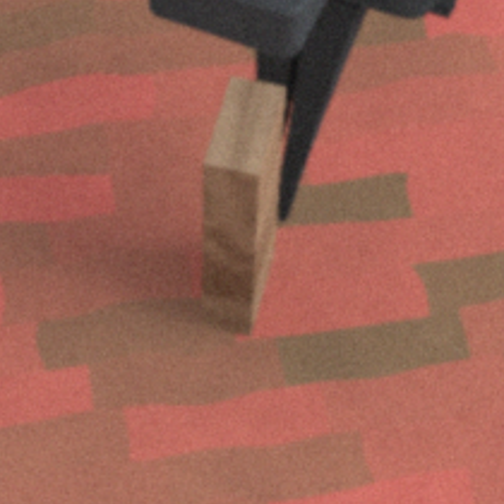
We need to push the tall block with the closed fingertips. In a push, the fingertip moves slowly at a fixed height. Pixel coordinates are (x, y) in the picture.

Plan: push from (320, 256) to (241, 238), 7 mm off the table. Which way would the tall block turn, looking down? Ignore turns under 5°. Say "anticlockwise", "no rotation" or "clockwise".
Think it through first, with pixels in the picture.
In the picture, it goes mostly left.
The center of mass is at (241, 212). Projected to the push's height, it's at (238, 280).
The push's line passes above the center of mass.
Pushing left, above the center of mass, turns it counterclockwise.
Answer: anticlockwise
